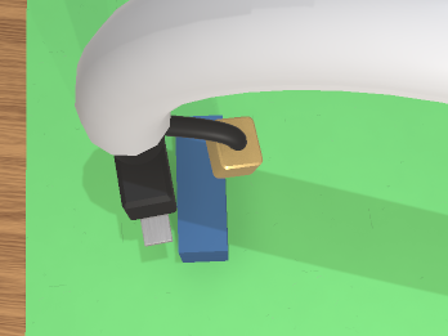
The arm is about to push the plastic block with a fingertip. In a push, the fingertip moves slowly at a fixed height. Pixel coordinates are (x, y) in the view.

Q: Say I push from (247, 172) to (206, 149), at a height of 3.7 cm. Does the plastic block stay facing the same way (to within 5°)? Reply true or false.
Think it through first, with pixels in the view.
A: In the view, it goes mostly left.
The center of mass is at (202, 189). Projected to the push's height, it's at (201, 185).
The push's line passes above the center of mass.
Pushing left, above the center of mass, turns it counterclockwise.
Answer: false
